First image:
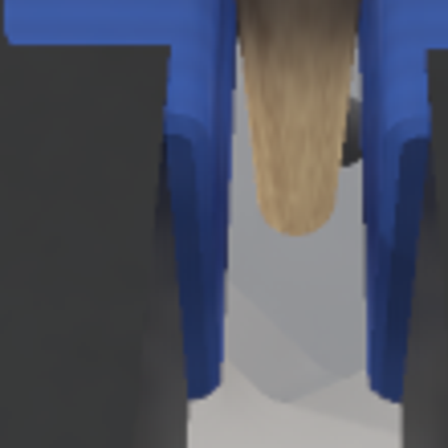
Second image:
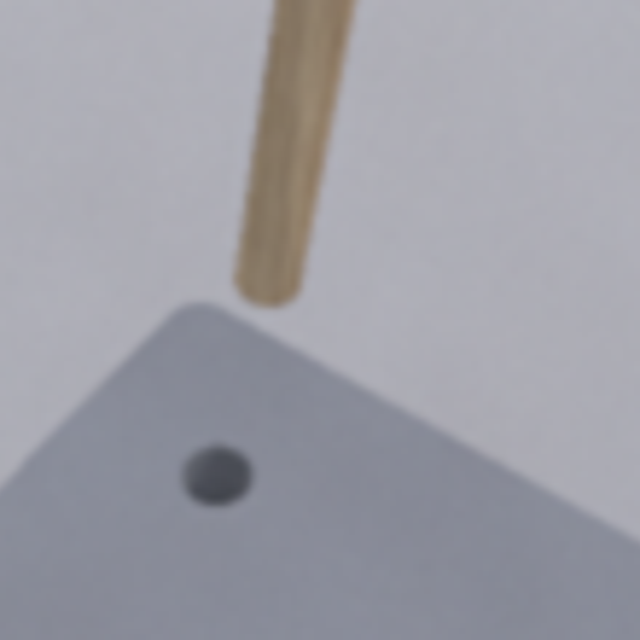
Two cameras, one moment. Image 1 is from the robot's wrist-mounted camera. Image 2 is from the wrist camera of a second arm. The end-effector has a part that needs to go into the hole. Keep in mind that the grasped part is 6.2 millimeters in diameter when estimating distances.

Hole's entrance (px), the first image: [337, 129]
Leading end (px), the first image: [296, 196]
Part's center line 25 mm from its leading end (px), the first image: [297, 122]
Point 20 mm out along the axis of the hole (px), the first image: [376, 75]
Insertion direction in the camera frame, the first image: [-0.13, 0.36, 0.92]
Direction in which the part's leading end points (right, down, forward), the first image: [0.01, 0.38, 0.93]
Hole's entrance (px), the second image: [217, 475]
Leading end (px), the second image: [267, 282]
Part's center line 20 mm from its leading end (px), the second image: [294, 121]
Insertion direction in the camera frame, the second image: [0.05, 0.64, 0.77]
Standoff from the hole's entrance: 16 mm
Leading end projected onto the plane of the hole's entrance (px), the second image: [271, 393]
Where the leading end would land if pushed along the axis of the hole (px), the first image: [271, 229]
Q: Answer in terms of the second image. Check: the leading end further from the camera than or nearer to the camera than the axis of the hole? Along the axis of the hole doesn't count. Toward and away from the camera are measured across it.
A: Further
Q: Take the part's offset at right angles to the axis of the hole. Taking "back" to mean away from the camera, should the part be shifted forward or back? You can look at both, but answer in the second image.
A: forward
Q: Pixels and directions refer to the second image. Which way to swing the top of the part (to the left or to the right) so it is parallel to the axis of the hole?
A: Left
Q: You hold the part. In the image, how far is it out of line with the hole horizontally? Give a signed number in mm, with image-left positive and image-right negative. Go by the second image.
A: -6 mm
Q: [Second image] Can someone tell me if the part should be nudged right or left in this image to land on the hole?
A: It should be nudged left.
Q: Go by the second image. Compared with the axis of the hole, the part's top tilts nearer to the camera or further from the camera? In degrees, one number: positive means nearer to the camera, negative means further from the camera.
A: 0
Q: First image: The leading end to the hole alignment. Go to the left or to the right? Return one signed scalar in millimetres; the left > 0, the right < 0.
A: -6
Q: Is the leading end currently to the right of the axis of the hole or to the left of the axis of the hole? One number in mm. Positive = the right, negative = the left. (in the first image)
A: -6
